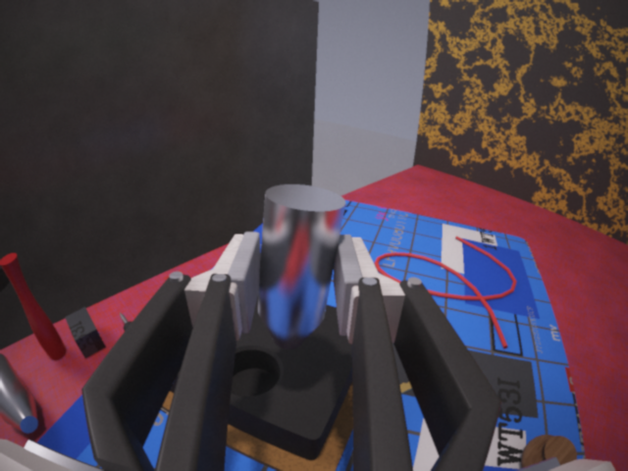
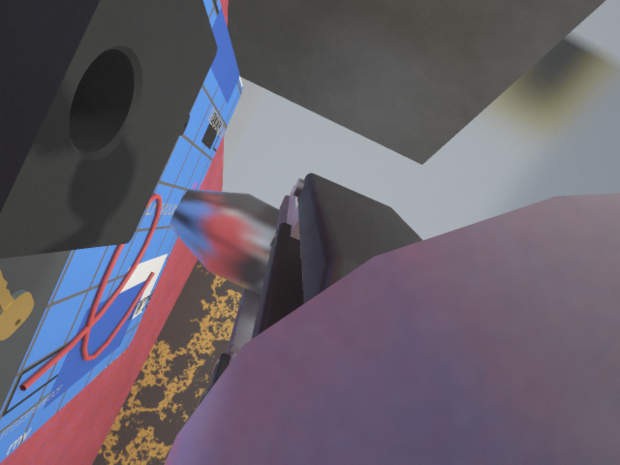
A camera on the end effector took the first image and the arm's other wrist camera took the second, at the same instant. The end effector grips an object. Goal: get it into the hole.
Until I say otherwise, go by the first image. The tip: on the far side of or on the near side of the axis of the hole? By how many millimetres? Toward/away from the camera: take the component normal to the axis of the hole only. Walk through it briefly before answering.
The first image: tip at [287, 338], hole at [250, 369]
The second image: tip at [179, 207], hole at [110, 106]
Let g be the gap along the axis, d the offset away from the first image's camera, and s the offset to the right in the first image
s ≈ 21.7 mm
In the first image it looks 12.5 mm out along the axis: 0.6 g + 0.8 d - 0.07 s = 12.5
In the second image it looks 30.1 mm out along the axis: 0.89 g + 0.4 d + 0.2 s = 30.1
Solving: g = 31.8 mm, d = -6.3 mm
Answer: Near side, 6.3 mm

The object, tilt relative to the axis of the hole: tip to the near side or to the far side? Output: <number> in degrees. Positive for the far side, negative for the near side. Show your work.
If it were straight, the object would be seen about 42° from end-on
It's seen about 47° from end-on
Its tail end leans 47 - 42 = 5° to the far side, so its tip points to the near side
Answer: -5

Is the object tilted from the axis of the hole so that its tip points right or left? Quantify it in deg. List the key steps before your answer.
Tip at [287, 338]
50 mm back along its center line: [298, 251]
If it were straight, that would be at [286, 255]
The difference has a component of 13.3 px right
At about 2.42 px/mm, that's 13.3 / 2.42 = 5.5 mm
Its tail end leans asin(5.5 / 50) = 6° that way, so its tip points left
Answer: Left, 6°
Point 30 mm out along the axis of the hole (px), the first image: [244, 335]
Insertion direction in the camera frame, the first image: [-0.04, 0.87, 0.50]
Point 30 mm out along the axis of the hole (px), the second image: [196, 145]
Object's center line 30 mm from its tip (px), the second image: [256, 245]
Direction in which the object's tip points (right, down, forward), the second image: [-0.87, -0.45, -0.22]
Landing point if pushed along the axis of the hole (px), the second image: [92, 169]
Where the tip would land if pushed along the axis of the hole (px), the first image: [288, 375]
